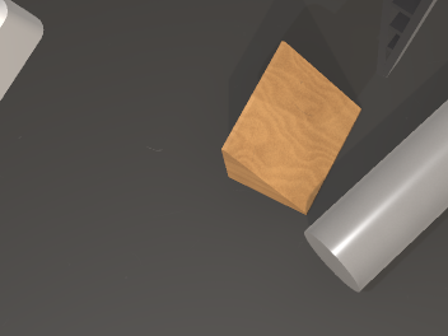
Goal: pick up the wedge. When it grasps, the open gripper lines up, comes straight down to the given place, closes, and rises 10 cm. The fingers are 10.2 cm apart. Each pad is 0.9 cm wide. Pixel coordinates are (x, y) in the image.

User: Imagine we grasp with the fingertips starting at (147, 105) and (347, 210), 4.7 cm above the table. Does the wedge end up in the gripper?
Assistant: No
